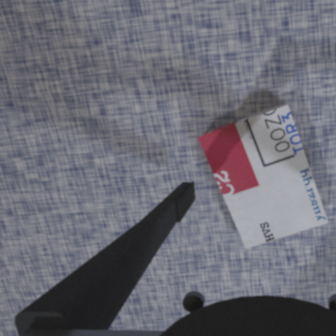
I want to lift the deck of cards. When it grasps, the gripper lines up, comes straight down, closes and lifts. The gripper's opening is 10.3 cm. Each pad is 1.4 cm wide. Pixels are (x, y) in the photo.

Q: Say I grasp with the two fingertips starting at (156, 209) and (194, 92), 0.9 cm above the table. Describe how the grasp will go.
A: The fingers miss it, and close on air.
